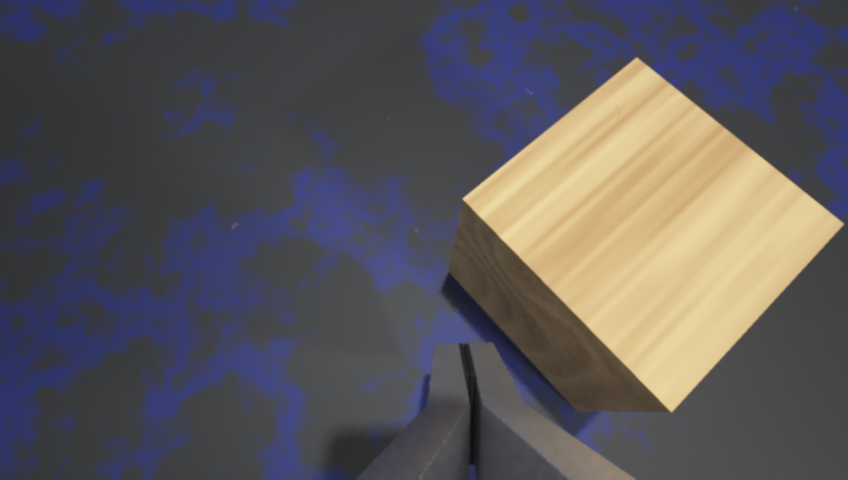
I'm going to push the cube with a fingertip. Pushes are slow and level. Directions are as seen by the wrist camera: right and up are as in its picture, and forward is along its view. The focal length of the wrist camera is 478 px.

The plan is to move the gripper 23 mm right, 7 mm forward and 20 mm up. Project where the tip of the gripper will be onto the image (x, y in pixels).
[551, 299]

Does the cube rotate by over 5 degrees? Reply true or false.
false

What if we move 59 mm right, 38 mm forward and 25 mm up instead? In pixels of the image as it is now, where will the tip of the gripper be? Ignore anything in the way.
[637, 271]

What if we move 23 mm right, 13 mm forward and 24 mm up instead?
[547, 281]

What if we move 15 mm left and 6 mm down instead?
[402, 412]

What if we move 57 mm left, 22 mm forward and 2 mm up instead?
[257, 354]

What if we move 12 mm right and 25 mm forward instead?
[497, 358]
